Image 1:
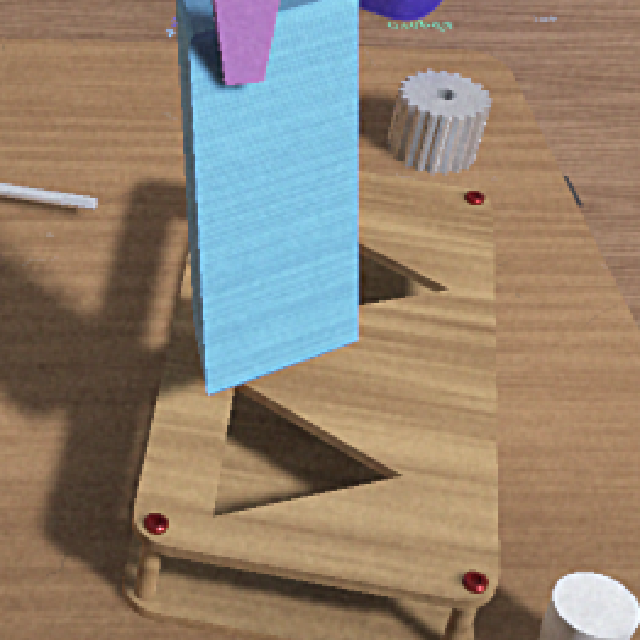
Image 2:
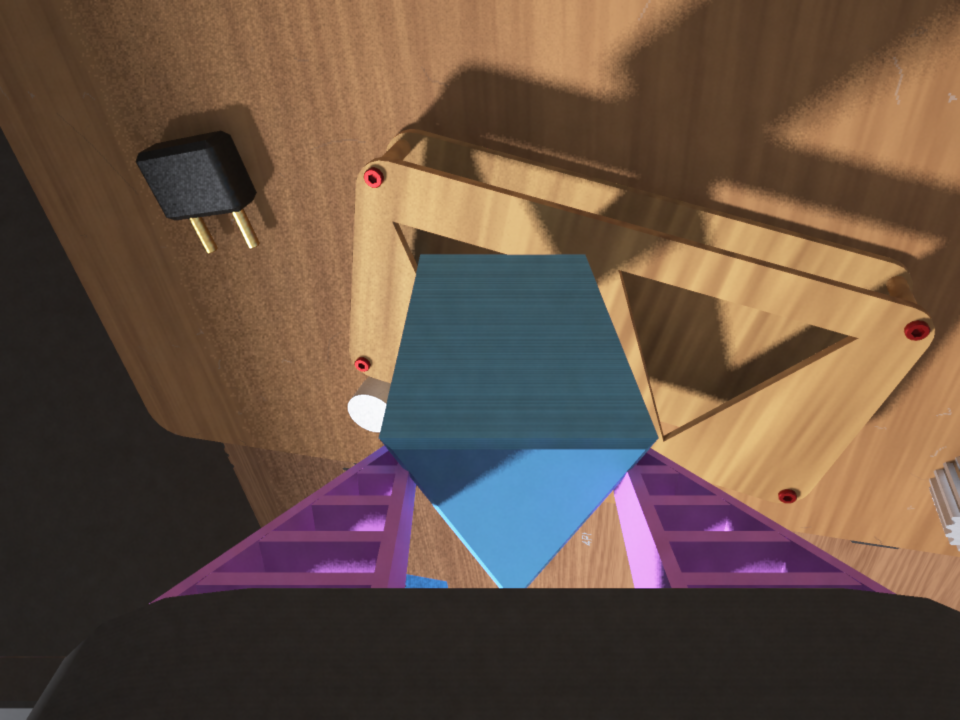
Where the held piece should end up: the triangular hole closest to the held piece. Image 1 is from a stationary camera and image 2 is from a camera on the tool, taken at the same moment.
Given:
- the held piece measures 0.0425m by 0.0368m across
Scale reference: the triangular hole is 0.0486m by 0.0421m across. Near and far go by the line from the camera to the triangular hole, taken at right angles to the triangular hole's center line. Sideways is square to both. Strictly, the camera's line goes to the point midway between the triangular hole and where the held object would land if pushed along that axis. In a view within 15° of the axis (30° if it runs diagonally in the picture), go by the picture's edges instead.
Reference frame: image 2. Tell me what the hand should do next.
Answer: Tilt the held piece's tail end 10 degrees left and 14 degrees to the far side, pivoting on its tip. Turn it 11 degrees clockwise, as seen from its tail end. Shift the held piece 11 mm left and 14 mm to the far side. Then slide it straight in.
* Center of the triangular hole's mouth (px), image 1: [283, 455]
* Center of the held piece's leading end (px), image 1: [252, 353]
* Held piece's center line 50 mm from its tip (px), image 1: [244, 149]
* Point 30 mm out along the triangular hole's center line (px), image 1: [306, 358]
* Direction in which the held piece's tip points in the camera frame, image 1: [0.11, 0.87, 0.49]
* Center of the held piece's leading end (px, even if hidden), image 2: [501, 296]
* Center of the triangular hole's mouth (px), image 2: [463, 283]
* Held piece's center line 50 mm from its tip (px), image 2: [509, 397]
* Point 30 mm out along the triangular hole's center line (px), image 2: [432, 341]
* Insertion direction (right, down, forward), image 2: [0.26, -0.61, 0.75]
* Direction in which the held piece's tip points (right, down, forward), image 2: [0.00, -0.49, 0.87]
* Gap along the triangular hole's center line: 17 mm
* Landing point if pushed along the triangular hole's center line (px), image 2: [515, 264]
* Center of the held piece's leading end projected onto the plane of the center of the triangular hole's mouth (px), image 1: [241, 407]
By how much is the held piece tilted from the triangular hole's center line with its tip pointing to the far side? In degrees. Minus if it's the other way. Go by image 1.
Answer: -13
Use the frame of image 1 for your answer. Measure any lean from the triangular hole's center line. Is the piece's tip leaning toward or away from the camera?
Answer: It's leaning toward the camera.
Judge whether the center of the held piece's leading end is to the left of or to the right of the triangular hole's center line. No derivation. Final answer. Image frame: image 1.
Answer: Left
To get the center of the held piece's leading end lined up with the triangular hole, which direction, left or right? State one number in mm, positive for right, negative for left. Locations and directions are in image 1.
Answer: 12
